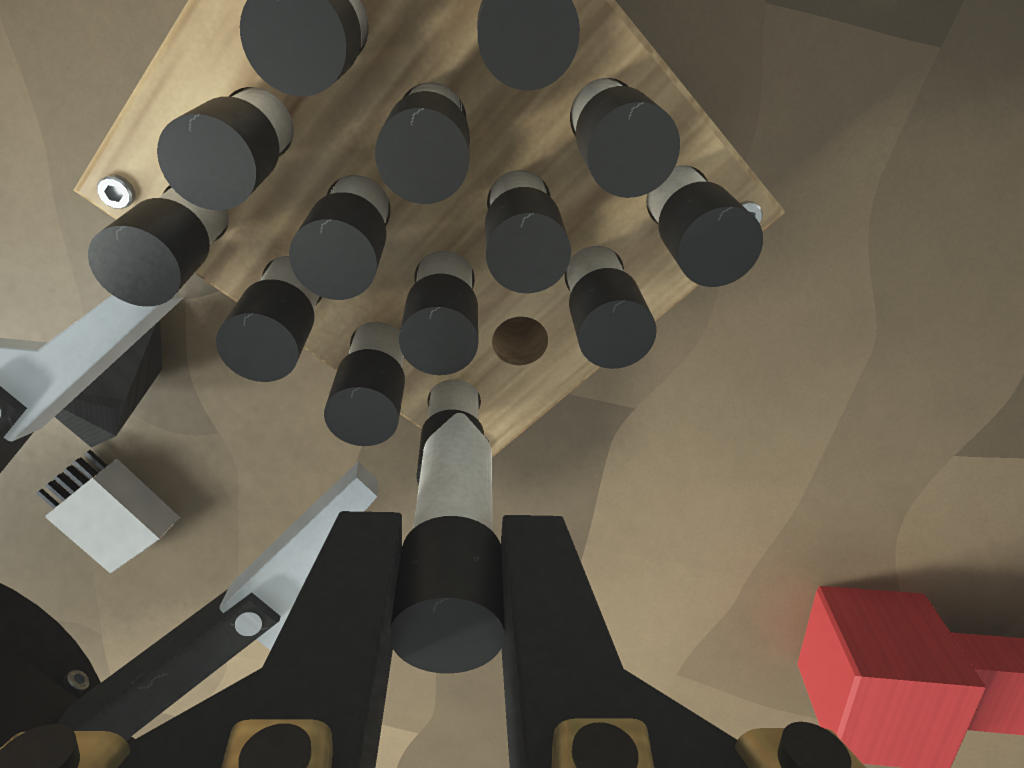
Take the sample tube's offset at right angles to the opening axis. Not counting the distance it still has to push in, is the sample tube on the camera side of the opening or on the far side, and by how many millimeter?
On the camera side, 1 mm.

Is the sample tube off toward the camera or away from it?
toward

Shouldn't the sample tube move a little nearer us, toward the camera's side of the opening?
No

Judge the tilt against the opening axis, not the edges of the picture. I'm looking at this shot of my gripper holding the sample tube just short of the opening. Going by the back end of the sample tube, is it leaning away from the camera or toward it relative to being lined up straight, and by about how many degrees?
Toward the camera, 3.0°

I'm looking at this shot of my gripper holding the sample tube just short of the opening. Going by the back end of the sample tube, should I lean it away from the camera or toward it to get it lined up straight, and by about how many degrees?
Away from the camera, 3.0°

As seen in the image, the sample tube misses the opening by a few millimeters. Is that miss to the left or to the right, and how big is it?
To the left, 11 mm

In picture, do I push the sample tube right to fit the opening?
Yes

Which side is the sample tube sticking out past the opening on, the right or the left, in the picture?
left
